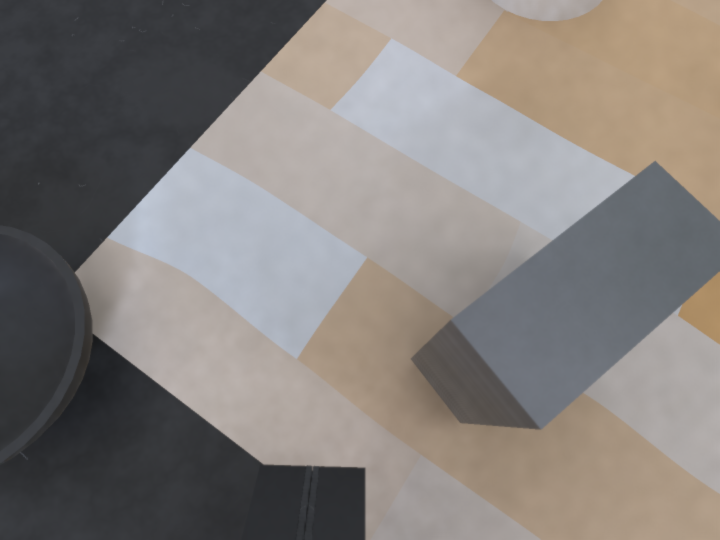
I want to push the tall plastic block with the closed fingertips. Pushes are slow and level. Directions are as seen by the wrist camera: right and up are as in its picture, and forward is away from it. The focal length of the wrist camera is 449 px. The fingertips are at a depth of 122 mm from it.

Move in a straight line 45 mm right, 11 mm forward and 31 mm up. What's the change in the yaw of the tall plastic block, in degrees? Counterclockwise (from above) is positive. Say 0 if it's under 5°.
0

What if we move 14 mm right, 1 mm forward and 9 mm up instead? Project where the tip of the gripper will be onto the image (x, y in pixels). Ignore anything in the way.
(363, 455)
